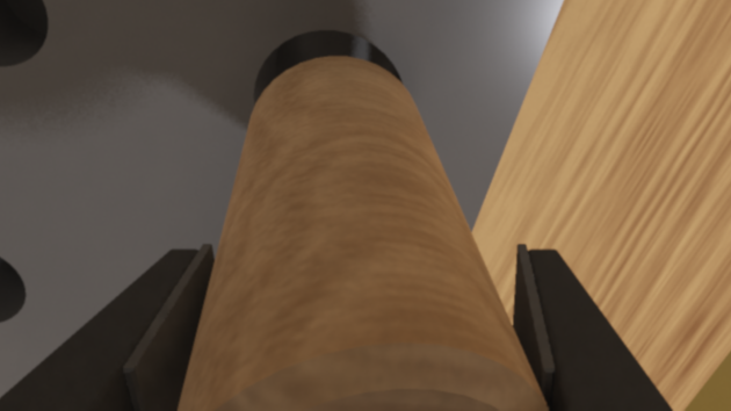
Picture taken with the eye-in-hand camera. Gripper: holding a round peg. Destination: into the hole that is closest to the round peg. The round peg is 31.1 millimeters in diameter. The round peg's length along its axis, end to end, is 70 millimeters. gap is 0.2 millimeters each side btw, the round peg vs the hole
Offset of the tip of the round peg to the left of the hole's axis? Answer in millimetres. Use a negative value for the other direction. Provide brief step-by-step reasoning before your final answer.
Leading end at (336, 132), hole at (330, 103)
Gap along the axis ≈ 13.9 mm
Pushed straight in, it lands at (344, 104)
Its miss has a component of 13.3 px to the right
Scale that way ≈ 4.86 px/mm
Offset = 13.3 / 4.86 = 2.7 mm
So: -2.7

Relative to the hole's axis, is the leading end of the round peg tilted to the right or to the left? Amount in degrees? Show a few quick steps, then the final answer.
Leading end at (336, 132)
50 mm back along its center line: (354, 329)
If it were straight, that would be at (284, 333)
The difference has a component of 66.5 px to the right
At about 9.48 px/mm, that's 66.5 / 9.48 = 7.0 mm
Its tail end leans asin(7.0 / 50) = 8° that way, so its leading end points to the left
So: 8° left

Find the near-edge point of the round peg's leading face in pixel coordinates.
(356, 65)

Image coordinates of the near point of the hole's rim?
(350, 33)

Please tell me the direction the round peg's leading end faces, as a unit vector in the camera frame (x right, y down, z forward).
[-0.20, -0.36, 0.91]
